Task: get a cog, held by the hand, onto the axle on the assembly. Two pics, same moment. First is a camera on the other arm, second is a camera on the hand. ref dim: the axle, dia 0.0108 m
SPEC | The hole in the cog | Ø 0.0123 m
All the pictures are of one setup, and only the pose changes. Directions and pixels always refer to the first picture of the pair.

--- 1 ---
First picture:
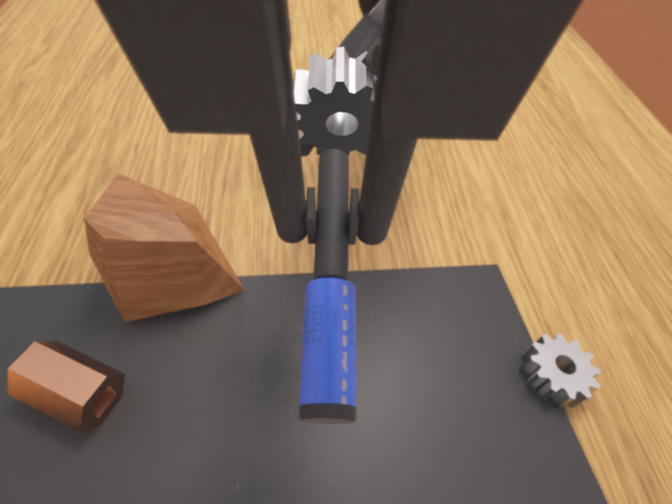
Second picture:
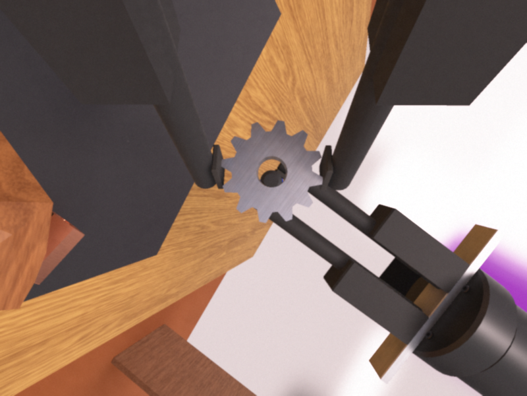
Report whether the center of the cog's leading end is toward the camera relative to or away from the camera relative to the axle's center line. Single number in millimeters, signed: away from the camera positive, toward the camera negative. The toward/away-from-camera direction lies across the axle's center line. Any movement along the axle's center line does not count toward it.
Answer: 1.6

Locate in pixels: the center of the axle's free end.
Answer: x=333, y=155

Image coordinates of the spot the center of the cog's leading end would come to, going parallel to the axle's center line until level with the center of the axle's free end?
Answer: x=341, y=158

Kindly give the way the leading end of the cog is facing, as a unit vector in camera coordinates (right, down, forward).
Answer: [-0.02, 0.89, -0.45]

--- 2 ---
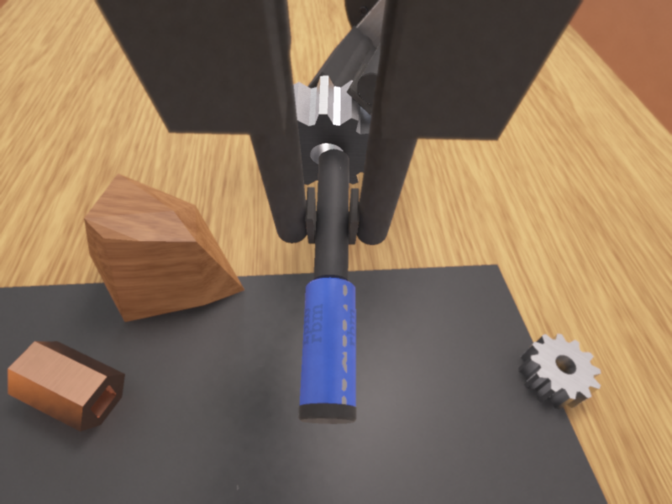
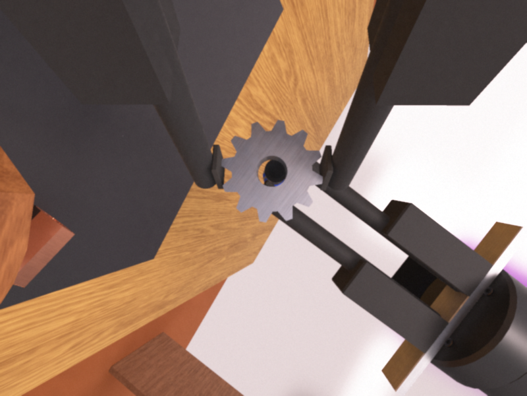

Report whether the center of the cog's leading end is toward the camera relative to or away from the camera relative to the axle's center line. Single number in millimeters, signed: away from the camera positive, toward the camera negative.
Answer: 0.7

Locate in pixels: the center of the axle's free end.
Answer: x=333, y=155

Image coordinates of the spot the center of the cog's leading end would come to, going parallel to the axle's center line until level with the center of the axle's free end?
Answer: x=327, y=156

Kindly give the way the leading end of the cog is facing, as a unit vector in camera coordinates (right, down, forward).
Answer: [-0.02, 0.89, -0.45]

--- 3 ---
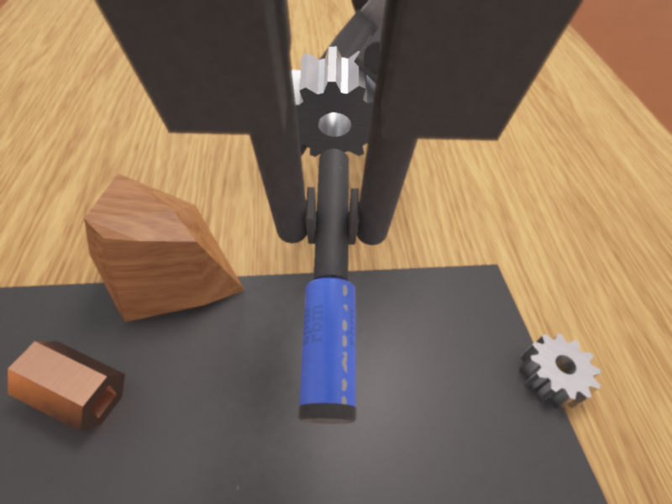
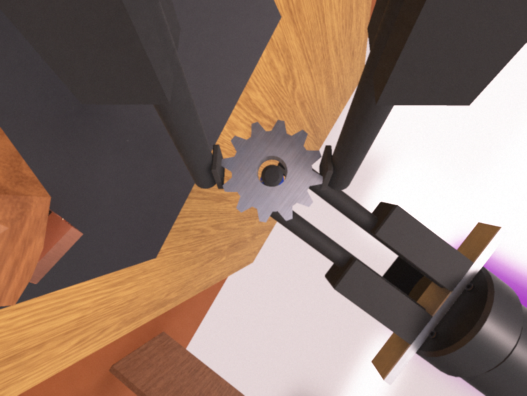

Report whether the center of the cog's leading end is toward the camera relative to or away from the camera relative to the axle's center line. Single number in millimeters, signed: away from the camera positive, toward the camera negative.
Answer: 0.0

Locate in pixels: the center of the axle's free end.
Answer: x=333, y=155

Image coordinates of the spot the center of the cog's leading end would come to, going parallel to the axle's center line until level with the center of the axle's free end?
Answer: x=333, y=155

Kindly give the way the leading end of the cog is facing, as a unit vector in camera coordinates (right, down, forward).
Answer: [-0.02, 0.89, -0.45]

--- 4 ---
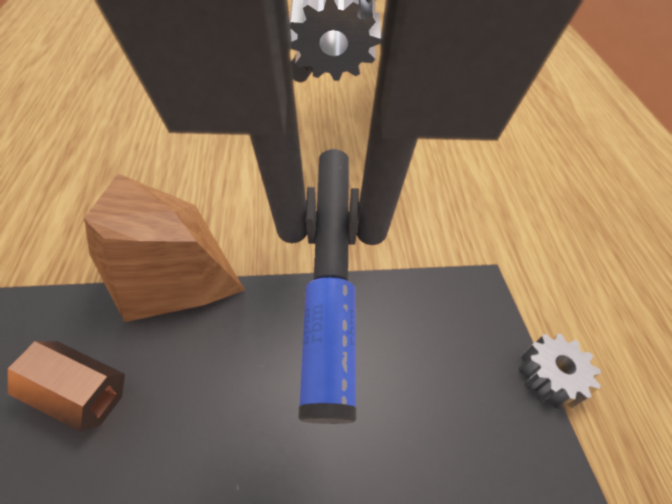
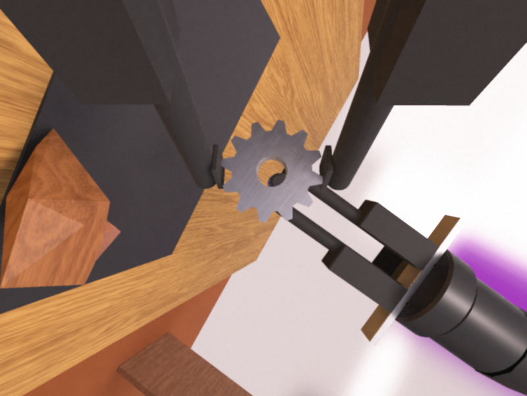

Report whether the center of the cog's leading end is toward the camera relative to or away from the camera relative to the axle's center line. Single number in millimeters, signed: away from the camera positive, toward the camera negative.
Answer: 4.0

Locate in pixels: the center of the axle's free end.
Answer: x=333, y=155

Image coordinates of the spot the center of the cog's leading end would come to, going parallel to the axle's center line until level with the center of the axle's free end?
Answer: x=330, y=162

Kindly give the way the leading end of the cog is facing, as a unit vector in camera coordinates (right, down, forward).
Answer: [-0.02, 0.89, -0.45]

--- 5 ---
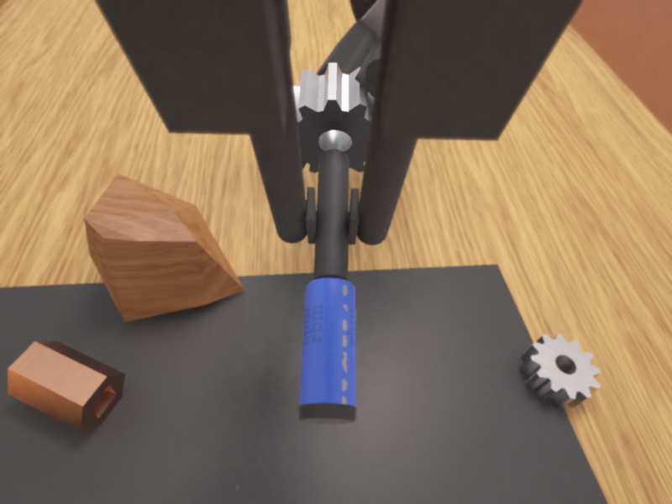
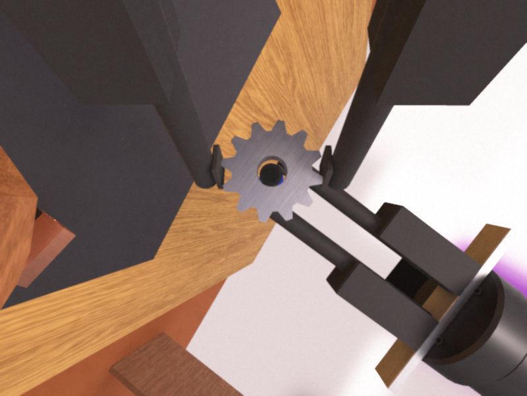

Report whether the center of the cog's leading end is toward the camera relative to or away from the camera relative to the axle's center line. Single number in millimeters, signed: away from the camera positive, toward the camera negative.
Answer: -0.3

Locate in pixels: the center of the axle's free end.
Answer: x=333, y=155

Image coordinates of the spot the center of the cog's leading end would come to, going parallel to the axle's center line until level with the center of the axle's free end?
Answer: x=334, y=154

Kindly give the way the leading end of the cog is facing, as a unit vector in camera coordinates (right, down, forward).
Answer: [-0.02, 0.89, -0.45]

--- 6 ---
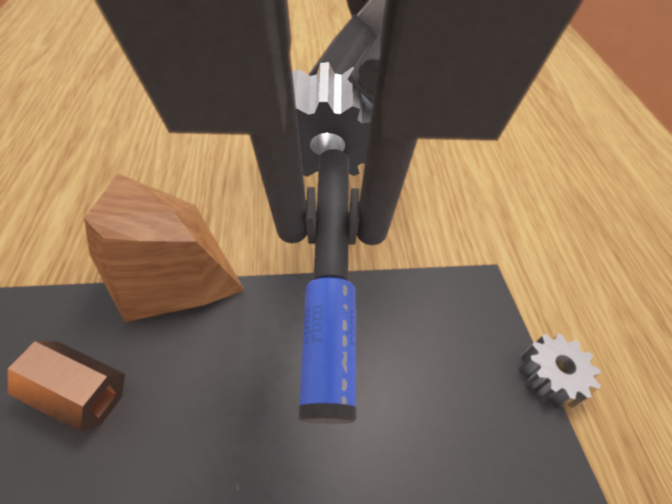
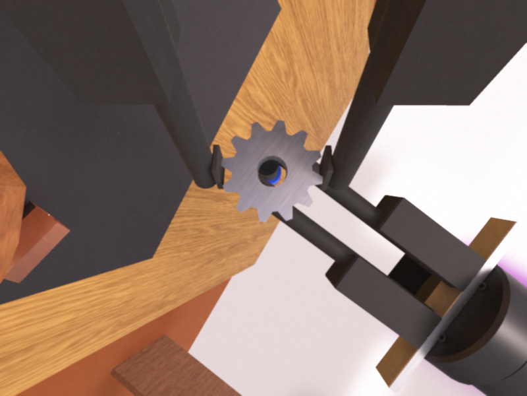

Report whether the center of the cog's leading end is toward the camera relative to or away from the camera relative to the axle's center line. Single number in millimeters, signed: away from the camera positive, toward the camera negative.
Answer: -4.7

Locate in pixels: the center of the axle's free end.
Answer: x=333, y=155

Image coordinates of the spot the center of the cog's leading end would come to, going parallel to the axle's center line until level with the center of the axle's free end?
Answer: x=327, y=146

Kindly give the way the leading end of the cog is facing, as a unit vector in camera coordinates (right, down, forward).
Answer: [-0.02, 0.90, -0.44]
